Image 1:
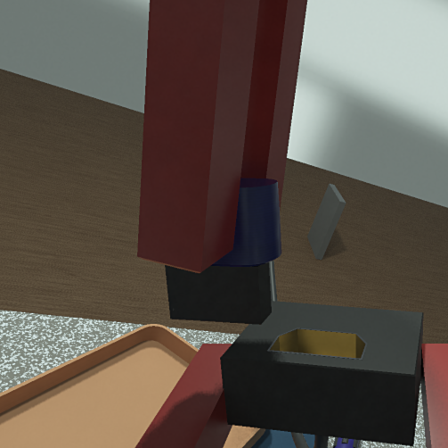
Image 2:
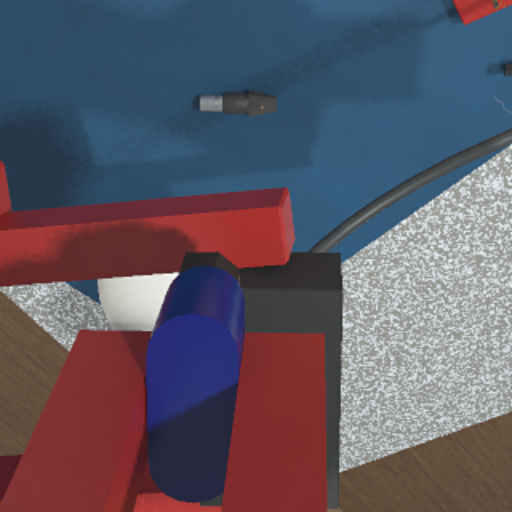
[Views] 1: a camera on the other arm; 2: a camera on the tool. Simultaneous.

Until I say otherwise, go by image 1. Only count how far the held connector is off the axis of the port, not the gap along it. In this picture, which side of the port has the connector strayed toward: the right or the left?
It has strayed toward the left.
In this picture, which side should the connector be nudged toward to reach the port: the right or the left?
It should be nudged toward the right.
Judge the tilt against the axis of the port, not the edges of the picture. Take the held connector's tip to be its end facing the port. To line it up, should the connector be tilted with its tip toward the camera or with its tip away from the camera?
Tilt it 3° with its tip away from the camera.
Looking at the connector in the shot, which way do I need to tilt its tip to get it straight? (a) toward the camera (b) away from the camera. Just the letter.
b
